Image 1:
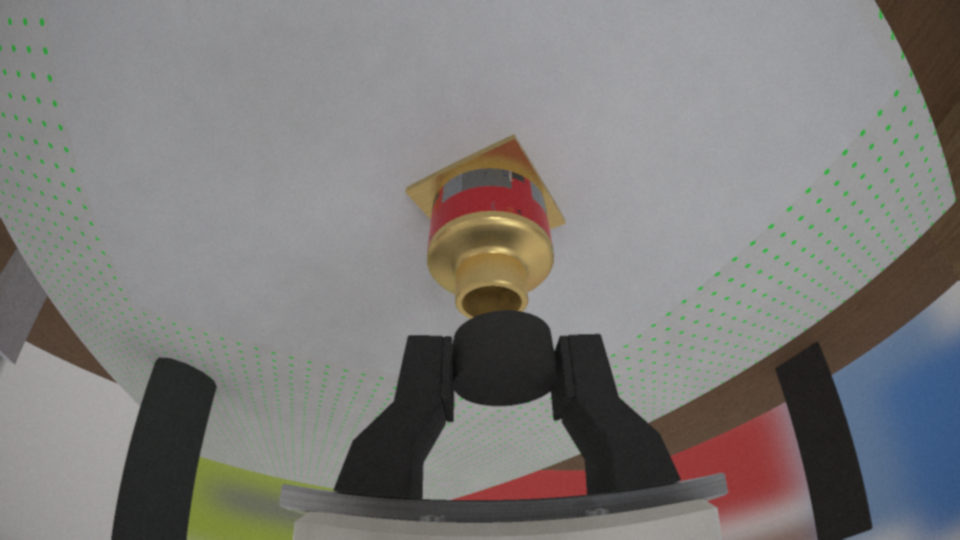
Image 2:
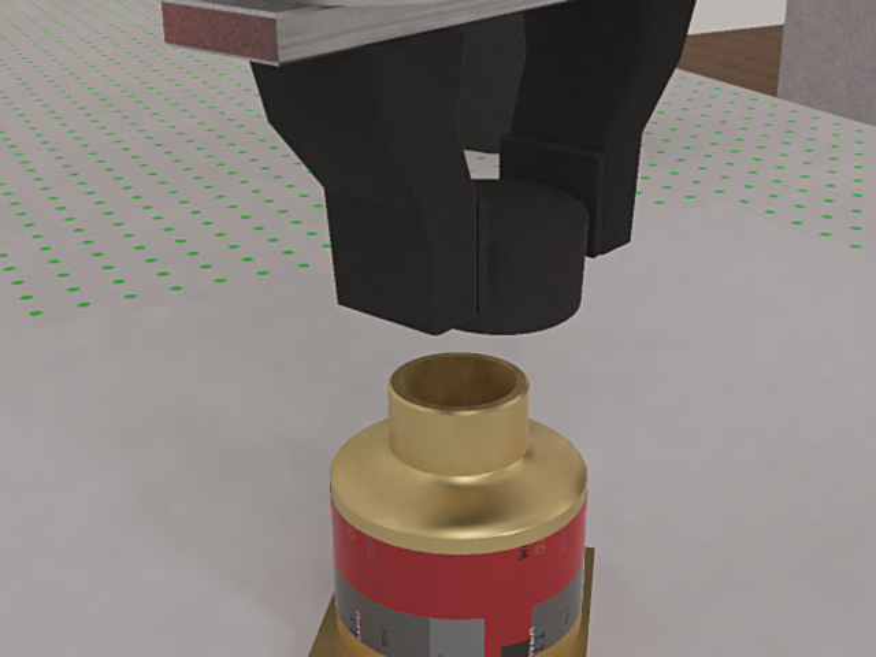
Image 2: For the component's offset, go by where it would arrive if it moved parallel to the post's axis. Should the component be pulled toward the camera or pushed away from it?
pushed
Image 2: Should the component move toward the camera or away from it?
away
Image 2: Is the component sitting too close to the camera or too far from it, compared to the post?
Too close
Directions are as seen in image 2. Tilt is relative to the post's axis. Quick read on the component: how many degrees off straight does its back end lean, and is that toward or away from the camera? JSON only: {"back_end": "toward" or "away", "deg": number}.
{"back_end": "toward", "deg": 4}
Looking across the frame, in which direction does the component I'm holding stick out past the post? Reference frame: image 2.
To the right.
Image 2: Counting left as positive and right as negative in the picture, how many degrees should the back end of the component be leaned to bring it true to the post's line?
2°
